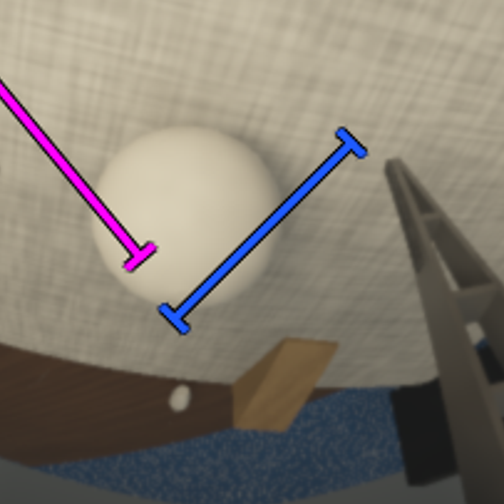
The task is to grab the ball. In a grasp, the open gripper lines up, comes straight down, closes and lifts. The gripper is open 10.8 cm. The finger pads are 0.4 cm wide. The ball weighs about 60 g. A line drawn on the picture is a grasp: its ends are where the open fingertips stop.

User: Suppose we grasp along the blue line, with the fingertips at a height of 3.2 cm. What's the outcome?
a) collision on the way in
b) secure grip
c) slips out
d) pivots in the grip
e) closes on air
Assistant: c
